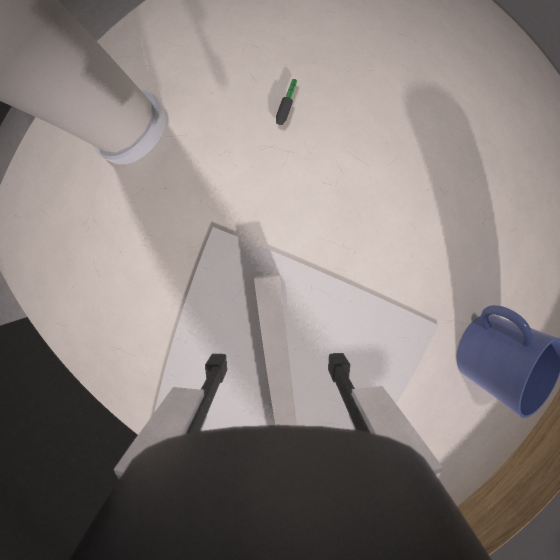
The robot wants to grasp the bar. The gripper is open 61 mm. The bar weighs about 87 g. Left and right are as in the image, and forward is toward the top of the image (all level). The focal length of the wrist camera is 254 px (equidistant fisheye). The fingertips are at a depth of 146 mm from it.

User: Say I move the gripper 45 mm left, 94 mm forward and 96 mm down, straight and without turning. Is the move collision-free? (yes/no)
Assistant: yes

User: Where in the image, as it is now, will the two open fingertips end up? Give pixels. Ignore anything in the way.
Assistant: (197, 222) and (261, 221)

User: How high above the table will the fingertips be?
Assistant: 5 mm
